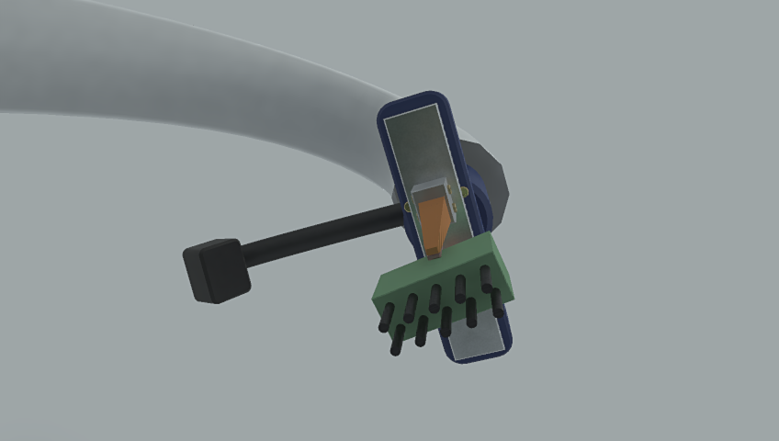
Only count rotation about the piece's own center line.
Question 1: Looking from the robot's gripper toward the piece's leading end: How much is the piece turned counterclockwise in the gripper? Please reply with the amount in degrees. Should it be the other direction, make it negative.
-8
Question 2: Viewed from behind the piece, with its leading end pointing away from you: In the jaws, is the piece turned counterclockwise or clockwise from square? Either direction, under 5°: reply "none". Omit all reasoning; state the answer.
Clockwise
